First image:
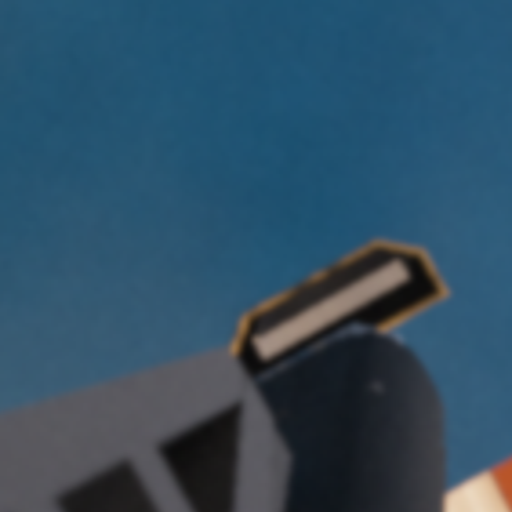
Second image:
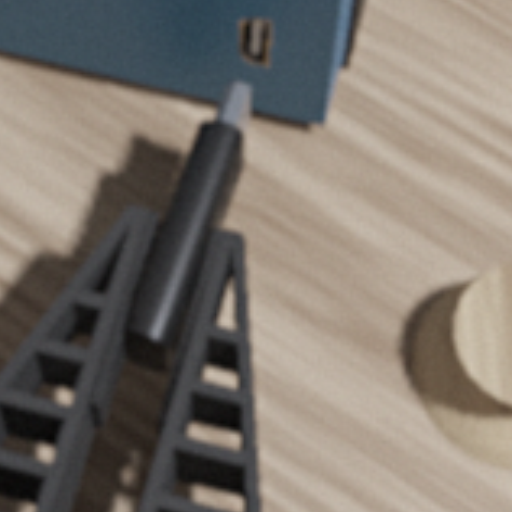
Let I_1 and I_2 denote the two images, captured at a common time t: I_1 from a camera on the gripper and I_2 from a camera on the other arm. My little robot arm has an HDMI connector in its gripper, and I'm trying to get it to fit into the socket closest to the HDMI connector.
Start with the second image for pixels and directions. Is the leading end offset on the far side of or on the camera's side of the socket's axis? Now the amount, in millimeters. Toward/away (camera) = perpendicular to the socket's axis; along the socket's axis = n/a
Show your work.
The second image: leading end at (238, 101), socket at (254, 41)
The first image: leading end at (299, 397), socket at (331, 313)
Let g be the gap along the axis, d the offset away from the second image's camera, and s the offset to the right in the second image
s ≈ 0.2 mm
In the second image it looks 11.1 mm out along the axis: 0.86 g + 0.52 d = 11.1
In the first image it looks -1.3 mm across the axis (right is positive): -0.88 d + 0.48 s = -1.3
Solving: g = 11.9 mm, d = 1.6 mm
Answer: 1.6 mm to the far side
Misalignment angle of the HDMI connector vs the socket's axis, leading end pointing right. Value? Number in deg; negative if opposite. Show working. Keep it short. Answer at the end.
Leading end at (238, 101)
50 mm back along its center line: (145, 352)
If it were straight, that would be at (162, 356)
The difference has a component of 17.0 px left
At about 6.04 px/mm, that's 17.0 / 6.04 = 2.8 mm
Its rear end leans asin(2.8 / 50) = 3° that way, so its leading end points right
Answer: 3
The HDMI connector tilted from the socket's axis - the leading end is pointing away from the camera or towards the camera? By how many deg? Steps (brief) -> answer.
If it were straight, the HDMI connector would be seen about 61° from end-on
It's seen about 62° from end-on
Its rear end leans 62 - 61 = 1° away from the camera, so its leading end points towards the camera
Answer: 1° towards
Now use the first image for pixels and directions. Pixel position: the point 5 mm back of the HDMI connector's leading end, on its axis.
(291, 428)
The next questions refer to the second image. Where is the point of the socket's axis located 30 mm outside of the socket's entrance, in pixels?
(211, 185)
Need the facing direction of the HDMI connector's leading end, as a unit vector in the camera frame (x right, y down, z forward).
[0.32, -0.84, 0.44]
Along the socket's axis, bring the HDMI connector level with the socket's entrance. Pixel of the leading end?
(254, 46)
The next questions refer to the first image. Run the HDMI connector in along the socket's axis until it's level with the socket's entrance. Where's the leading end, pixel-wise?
(309, 325)
